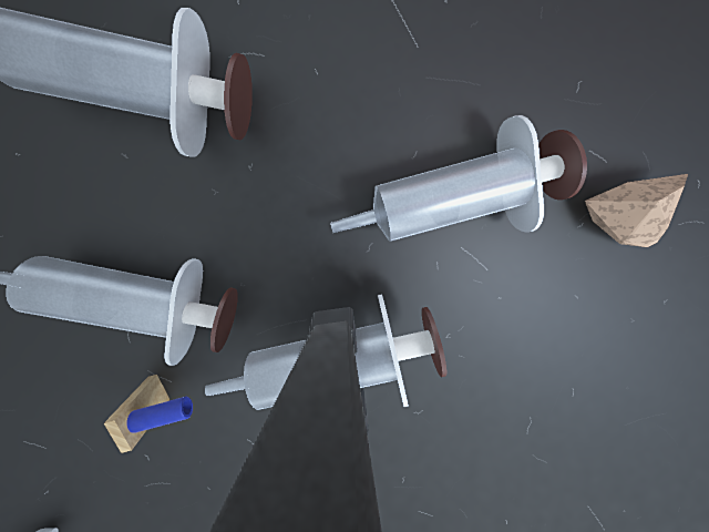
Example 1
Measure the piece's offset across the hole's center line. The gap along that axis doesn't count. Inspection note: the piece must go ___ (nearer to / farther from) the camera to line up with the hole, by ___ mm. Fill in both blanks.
Farther from, 4 mm
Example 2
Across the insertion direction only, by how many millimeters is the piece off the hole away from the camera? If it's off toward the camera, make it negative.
-4 mm
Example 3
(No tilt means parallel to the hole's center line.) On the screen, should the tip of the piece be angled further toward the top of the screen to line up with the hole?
No
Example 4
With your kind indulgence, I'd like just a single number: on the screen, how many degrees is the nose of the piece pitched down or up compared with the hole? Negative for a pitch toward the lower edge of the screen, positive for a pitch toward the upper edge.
+3°
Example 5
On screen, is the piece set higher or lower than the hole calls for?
higher
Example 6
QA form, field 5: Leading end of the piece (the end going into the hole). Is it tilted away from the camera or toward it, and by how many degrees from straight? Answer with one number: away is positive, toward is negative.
2°
